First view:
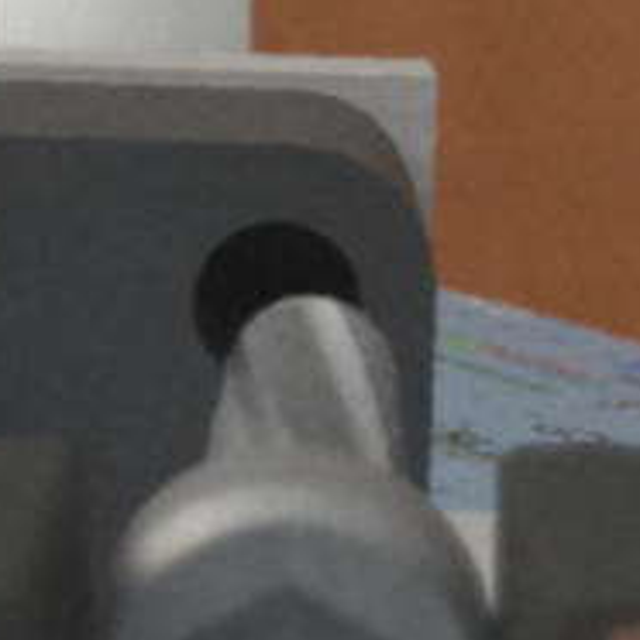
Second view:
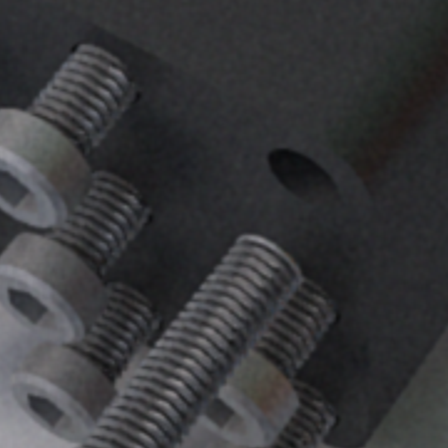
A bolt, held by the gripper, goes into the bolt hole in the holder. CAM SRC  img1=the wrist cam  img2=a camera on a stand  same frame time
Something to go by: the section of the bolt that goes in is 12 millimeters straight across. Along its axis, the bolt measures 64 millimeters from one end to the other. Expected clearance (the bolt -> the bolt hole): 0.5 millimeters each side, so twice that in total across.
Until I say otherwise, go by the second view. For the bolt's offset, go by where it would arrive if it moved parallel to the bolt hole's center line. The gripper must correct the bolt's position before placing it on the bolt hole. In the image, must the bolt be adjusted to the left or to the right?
To the left

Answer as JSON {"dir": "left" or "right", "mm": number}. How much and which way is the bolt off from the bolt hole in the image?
{"dir": "right", "mm": 3.3}

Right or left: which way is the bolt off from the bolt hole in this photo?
It's off to the right.

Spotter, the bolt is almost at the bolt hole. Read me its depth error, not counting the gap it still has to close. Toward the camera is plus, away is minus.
-1.3 mm

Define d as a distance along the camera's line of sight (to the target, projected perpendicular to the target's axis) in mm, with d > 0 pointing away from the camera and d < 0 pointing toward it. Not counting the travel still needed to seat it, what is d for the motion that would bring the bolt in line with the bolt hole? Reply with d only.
-1.3

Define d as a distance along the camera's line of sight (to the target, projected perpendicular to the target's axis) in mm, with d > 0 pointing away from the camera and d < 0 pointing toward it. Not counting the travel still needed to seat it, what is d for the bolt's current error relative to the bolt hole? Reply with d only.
1.3
